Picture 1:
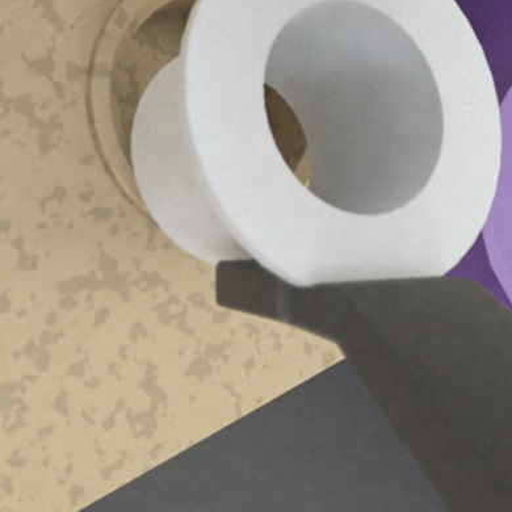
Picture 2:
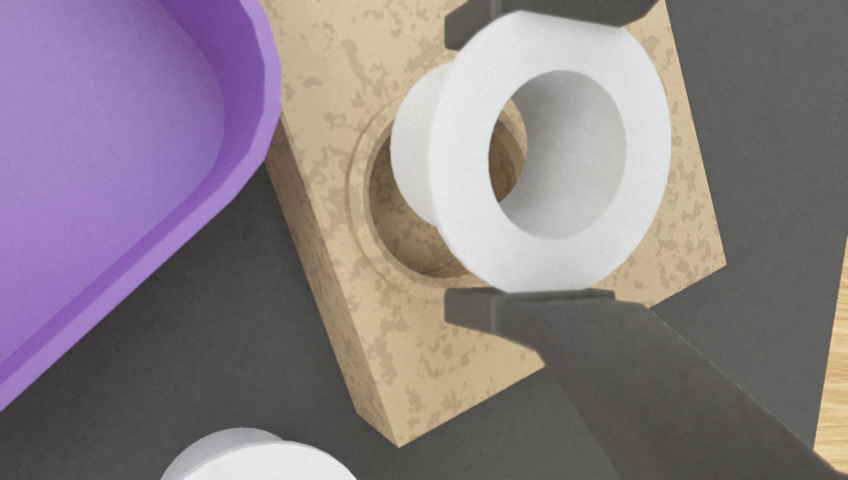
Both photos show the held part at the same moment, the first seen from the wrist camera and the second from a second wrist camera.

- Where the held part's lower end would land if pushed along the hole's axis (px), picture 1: (220, 157)
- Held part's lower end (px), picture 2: (470, 148)
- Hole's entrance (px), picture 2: (452, 194)
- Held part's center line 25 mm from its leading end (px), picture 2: (545, 155)
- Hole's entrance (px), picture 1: (226, 100)
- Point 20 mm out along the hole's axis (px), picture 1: (298, 80)
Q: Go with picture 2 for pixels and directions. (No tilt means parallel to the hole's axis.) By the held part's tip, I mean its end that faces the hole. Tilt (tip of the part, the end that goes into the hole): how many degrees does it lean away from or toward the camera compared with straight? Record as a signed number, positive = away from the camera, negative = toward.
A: 2°
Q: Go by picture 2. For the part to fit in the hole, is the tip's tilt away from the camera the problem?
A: Yes
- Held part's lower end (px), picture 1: (236, 155)
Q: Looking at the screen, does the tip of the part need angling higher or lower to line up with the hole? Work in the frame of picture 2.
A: Lower
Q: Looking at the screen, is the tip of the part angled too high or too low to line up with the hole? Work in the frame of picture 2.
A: Too high
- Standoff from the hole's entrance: 5.0 mm
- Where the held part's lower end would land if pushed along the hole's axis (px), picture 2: (458, 150)
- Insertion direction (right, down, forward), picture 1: [-0.44, 0.03, 0.90]
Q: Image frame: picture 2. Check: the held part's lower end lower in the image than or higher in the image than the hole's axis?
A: Higher
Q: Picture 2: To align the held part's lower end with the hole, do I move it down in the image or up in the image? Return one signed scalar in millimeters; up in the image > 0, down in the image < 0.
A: -8.6
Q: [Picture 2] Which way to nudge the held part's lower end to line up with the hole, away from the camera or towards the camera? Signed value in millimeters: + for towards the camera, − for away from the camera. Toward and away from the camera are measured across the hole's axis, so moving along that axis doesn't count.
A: 2.5
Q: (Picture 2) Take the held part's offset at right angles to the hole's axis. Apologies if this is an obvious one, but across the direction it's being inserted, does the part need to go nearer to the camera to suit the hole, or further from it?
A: nearer
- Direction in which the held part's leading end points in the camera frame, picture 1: [-0.44, 0.16, 0.88]
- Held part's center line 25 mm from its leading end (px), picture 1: (337, 114)
